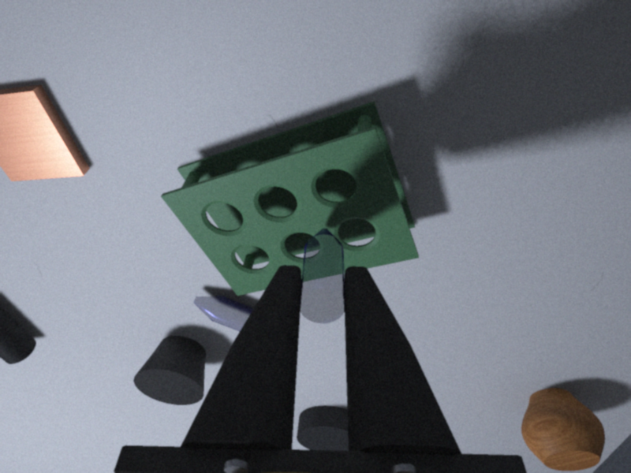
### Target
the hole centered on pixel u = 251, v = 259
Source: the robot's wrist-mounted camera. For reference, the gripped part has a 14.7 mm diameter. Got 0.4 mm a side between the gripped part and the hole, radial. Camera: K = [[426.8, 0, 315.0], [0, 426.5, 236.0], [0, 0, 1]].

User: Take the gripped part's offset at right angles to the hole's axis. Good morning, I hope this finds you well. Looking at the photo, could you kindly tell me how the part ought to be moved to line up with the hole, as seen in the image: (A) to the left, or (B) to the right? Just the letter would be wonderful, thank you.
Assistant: A
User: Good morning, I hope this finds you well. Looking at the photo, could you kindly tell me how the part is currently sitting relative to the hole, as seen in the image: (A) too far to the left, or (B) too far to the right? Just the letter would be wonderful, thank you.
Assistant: B
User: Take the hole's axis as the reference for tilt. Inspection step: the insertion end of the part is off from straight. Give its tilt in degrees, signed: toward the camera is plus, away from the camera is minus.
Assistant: -9.4°
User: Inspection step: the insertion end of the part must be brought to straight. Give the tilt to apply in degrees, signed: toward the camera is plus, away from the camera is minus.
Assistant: 9.4°
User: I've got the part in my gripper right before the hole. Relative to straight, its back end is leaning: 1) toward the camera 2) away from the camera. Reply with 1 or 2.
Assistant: 1
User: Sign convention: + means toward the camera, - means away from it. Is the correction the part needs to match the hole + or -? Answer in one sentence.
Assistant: The correction is -.
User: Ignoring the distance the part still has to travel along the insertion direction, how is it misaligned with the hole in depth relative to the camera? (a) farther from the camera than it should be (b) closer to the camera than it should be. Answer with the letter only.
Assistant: b
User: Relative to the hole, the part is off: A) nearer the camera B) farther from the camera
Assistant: A
